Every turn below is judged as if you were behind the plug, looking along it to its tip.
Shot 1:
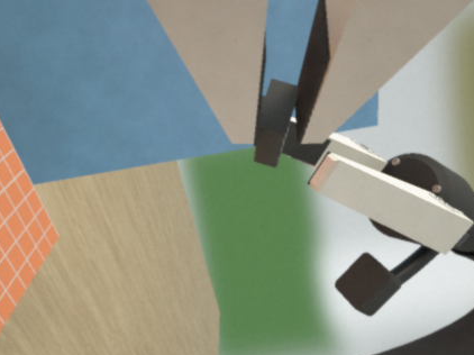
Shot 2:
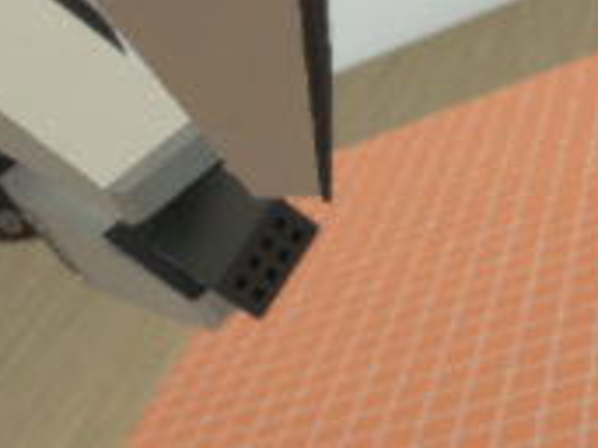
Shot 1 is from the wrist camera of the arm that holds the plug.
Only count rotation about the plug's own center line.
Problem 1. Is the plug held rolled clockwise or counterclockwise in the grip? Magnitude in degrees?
clockwise, 18°

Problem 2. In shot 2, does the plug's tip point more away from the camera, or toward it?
toward

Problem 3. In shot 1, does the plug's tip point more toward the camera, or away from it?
away
